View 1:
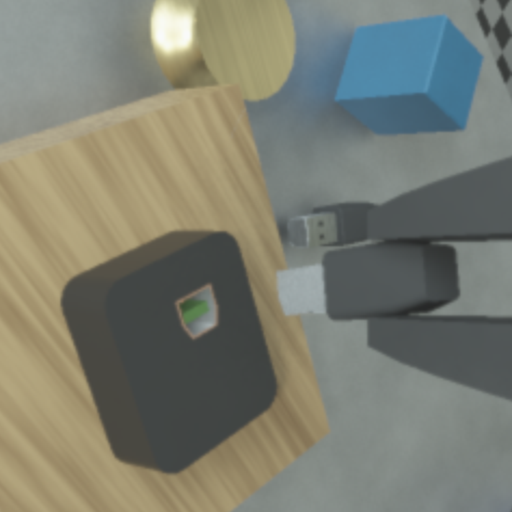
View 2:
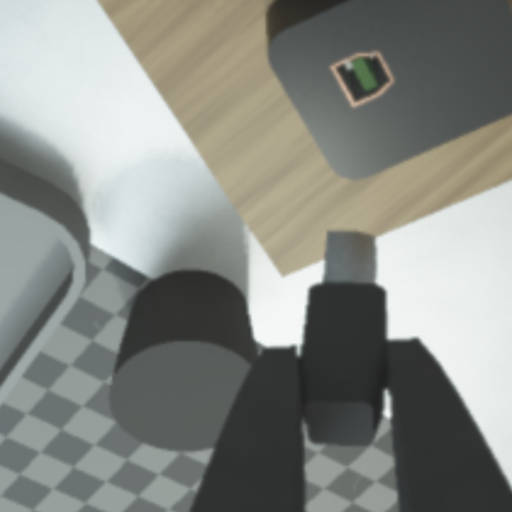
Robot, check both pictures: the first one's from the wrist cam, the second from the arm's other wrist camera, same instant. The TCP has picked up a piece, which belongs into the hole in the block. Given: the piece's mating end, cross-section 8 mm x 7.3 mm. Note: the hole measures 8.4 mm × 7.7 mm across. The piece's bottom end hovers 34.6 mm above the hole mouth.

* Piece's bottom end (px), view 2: (353, 249)
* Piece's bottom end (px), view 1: (295, 293)
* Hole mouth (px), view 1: (199, 312)
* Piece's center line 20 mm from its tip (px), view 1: (383, 280)
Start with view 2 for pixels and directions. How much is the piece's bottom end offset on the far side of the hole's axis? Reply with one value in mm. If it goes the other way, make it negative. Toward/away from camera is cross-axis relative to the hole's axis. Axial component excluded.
8.6
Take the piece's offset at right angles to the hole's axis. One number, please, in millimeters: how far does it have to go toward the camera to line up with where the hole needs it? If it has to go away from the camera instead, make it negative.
+8.6 mm
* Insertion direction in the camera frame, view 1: [-0.81, -0.04, 0.58]
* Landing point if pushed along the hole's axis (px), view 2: (334, 124)
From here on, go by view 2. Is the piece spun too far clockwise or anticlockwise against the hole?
clockwise
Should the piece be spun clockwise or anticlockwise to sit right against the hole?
anticlockwise
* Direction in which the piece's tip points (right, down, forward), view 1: [-0.78, 0.11, 0.62]
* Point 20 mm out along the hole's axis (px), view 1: (271, 319)
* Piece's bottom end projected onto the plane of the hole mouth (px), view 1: (162, 283)
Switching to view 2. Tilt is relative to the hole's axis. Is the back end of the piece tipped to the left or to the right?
left
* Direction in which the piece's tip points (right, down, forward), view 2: [0.08, -0.53, 0.84]
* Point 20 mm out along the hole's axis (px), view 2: (377, 140)
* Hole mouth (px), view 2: (364, 76)
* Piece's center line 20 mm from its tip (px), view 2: (345, 352)
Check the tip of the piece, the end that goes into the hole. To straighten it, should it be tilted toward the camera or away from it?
Away from it
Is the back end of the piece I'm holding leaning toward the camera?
No.
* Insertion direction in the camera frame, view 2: [-0.07, -0.48, 0.87]
